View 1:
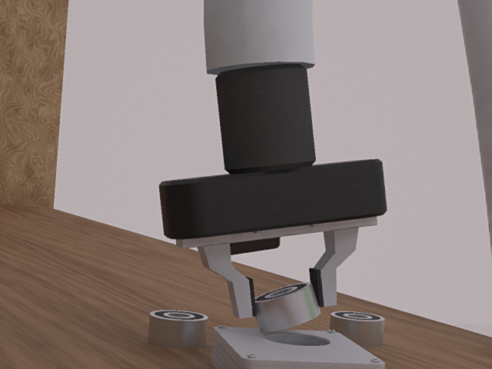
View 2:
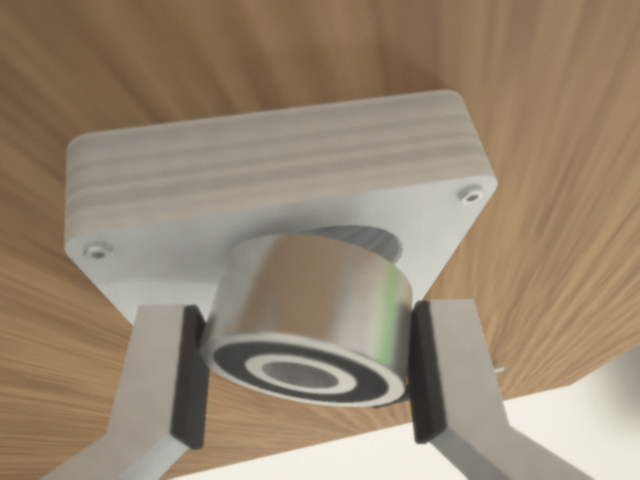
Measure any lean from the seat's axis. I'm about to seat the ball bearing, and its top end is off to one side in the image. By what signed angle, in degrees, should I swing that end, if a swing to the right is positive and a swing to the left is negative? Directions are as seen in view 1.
22°
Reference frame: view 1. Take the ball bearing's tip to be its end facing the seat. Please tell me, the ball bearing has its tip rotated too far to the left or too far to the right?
Too far to the right.
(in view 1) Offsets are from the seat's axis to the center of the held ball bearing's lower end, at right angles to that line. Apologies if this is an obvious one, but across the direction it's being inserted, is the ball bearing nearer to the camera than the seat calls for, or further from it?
further
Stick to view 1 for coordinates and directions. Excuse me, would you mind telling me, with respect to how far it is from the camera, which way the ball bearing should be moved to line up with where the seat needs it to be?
Nearer the camera
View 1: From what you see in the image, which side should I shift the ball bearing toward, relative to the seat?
The right
